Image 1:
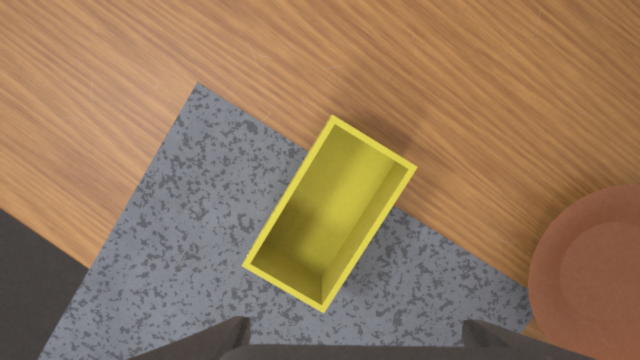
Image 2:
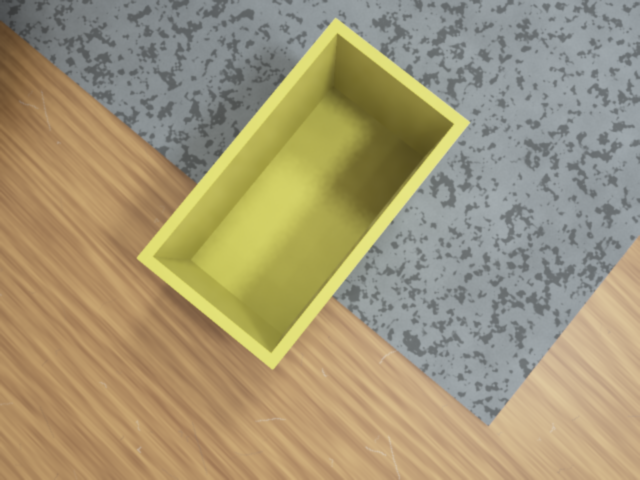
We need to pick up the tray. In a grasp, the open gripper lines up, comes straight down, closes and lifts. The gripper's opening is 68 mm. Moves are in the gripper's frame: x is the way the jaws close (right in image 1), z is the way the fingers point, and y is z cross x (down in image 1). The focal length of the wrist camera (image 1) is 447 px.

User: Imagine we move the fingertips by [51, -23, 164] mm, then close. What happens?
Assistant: It's held firmly, and lifts cleanly.

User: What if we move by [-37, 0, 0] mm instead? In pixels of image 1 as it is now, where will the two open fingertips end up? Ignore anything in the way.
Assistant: [135, 325] and [345, 328]
